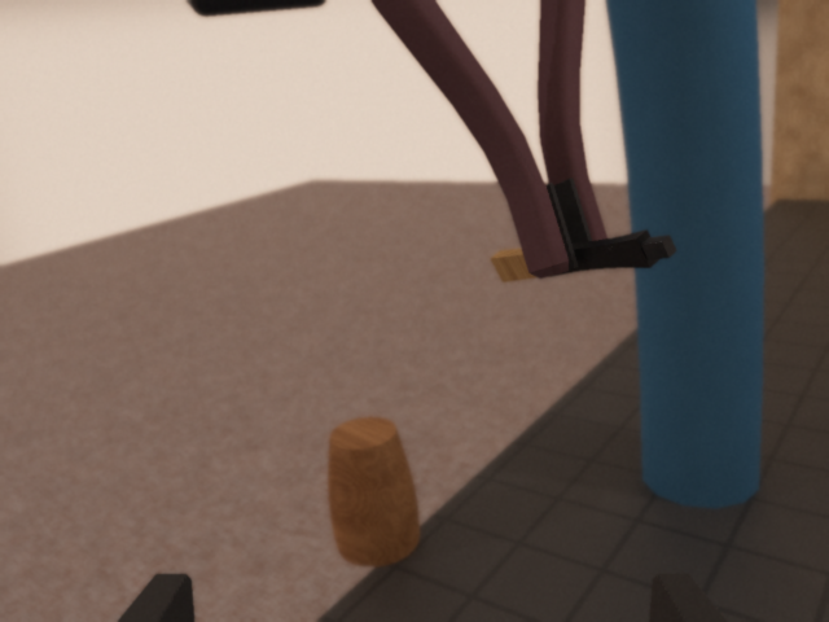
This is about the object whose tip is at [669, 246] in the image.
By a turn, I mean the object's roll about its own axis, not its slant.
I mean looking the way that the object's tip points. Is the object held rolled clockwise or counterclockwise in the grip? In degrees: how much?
clockwise, 18°
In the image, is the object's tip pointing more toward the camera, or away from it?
toward
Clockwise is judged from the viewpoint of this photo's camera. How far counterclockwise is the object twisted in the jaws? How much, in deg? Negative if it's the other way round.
18
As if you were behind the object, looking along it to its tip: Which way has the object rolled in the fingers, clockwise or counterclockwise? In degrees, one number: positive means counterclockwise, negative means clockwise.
-18
